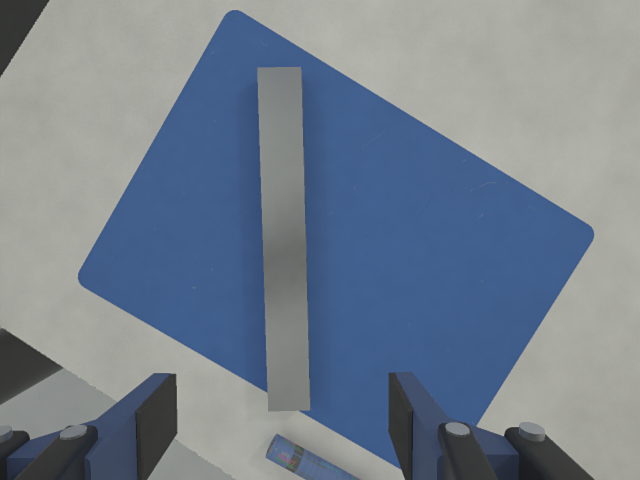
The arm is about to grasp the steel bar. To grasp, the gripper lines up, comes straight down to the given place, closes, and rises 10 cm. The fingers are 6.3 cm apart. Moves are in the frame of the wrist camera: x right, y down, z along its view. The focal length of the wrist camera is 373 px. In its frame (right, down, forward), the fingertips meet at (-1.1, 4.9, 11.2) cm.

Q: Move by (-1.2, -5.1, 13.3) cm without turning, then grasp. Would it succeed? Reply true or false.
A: true
